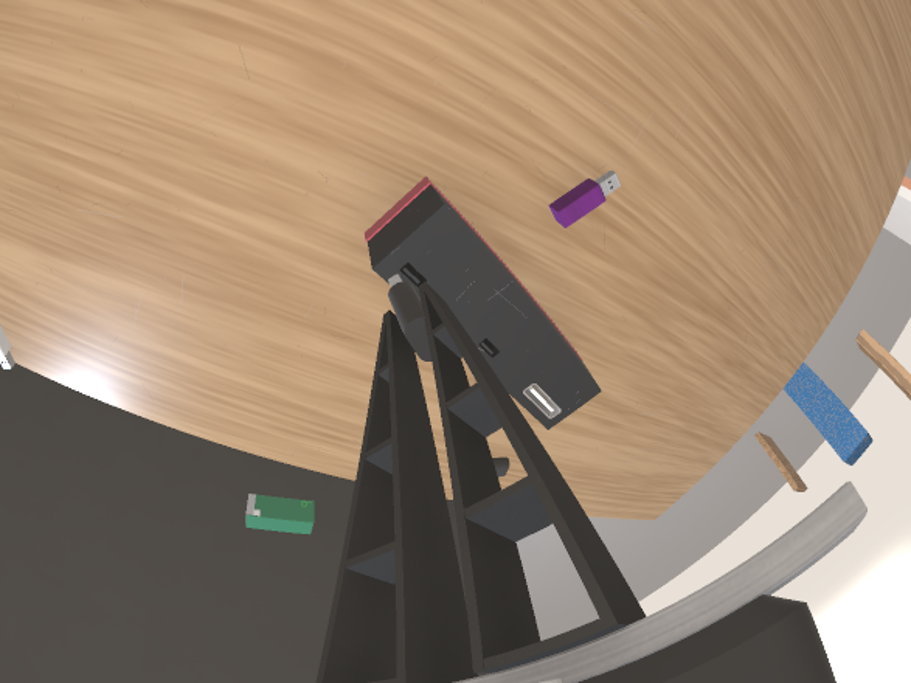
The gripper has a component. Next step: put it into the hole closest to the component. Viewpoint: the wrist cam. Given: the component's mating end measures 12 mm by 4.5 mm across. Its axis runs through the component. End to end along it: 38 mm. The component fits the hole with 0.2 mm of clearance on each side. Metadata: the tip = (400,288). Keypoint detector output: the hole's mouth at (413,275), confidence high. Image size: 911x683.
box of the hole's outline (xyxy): [399, 262, 427, 288]
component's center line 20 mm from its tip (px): (412,312)
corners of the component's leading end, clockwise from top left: (387,279), (397,273), (412,296), (402,302)
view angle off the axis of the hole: 30°
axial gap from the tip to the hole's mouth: 12.4 mm
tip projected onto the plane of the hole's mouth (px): (396,273)
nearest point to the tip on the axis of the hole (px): (418,290)
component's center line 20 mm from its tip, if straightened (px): (407,316)
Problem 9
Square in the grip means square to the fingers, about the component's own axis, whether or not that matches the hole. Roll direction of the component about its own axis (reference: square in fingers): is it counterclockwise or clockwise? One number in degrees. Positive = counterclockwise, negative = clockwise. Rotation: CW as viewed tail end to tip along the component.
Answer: -14
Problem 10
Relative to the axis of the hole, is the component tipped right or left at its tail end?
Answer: right
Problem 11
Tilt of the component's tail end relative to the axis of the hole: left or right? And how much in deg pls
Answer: 5° right
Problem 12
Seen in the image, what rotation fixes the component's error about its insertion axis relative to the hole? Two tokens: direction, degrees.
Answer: anticlockwise 14
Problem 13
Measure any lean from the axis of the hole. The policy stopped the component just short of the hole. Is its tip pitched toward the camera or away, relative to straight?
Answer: Its tip is pitched away from the camera.
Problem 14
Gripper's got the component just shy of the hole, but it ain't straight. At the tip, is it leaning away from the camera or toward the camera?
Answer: Away
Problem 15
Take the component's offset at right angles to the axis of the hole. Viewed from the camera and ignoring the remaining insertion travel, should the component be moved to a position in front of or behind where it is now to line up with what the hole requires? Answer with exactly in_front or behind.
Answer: behind
